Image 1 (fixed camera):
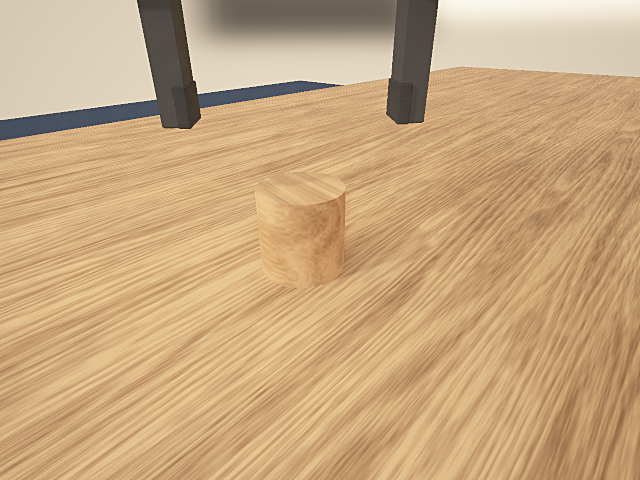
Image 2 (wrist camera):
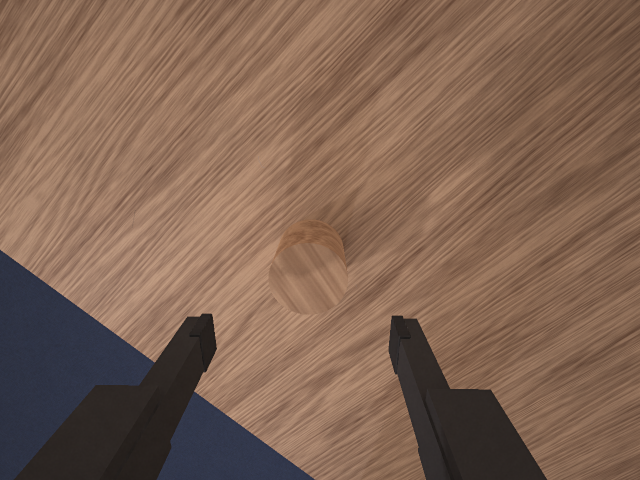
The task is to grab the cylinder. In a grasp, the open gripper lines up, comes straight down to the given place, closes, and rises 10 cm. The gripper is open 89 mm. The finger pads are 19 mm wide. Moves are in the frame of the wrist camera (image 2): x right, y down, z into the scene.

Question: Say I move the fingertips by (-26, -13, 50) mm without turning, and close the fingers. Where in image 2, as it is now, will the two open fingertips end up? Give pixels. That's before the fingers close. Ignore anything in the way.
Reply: (199, 290) and (333, 291)

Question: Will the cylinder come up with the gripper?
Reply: No.

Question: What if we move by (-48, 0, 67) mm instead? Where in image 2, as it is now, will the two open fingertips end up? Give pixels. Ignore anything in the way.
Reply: (179, 305) and (302, 306)

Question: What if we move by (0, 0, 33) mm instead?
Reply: (232, 316) and (377, 317)

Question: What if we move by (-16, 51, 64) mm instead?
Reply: (222, 377) and (347, 378)

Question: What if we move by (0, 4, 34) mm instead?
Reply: (233, 322) and (377, 324)
